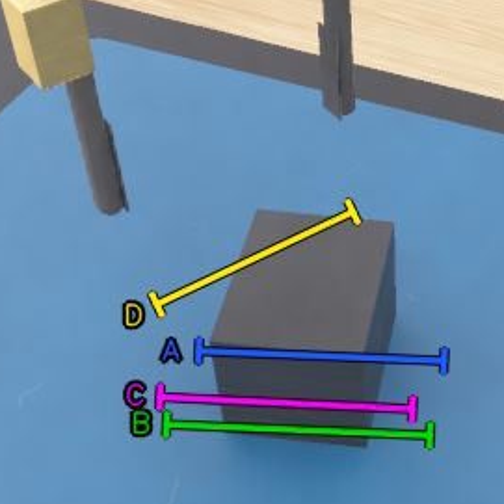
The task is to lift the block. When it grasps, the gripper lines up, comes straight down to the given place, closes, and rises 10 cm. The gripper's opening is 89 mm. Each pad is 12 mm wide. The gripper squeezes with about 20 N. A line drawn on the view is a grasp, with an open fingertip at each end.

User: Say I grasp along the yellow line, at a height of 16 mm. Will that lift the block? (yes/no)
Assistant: no
